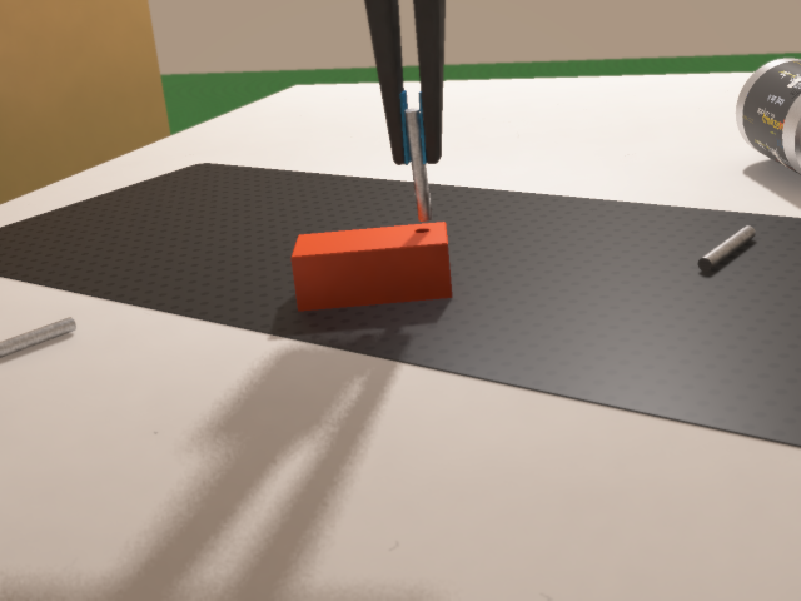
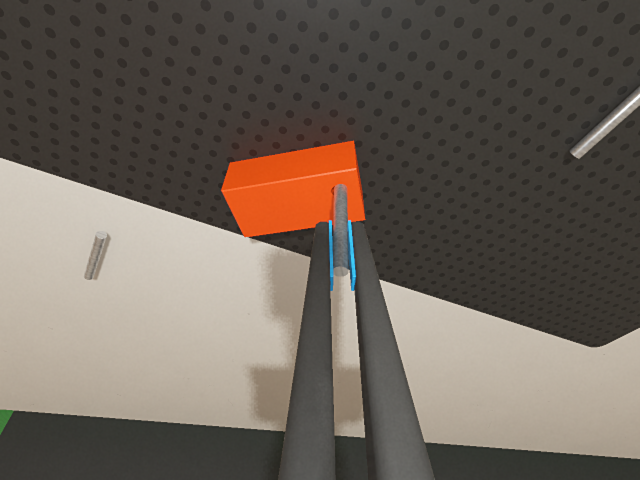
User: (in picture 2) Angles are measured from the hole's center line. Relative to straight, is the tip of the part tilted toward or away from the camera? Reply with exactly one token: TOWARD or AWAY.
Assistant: TOWARD

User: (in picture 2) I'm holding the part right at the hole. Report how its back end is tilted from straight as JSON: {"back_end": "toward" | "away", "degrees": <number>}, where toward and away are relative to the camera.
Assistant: {"back_end": "away", "degrees": 2}

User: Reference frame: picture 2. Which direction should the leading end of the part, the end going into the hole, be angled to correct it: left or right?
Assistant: left

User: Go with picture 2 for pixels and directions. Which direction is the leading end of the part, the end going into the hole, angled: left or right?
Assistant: right

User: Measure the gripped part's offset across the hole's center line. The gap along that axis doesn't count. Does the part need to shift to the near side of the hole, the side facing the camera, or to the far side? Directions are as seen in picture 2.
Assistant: far

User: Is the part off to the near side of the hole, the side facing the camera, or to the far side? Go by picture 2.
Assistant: near

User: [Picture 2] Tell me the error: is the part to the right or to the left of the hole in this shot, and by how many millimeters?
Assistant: To the right, 1.4 millimeters

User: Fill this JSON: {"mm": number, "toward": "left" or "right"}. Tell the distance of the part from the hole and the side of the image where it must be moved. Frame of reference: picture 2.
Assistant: {"mm": 1.4, "toward": "left"}
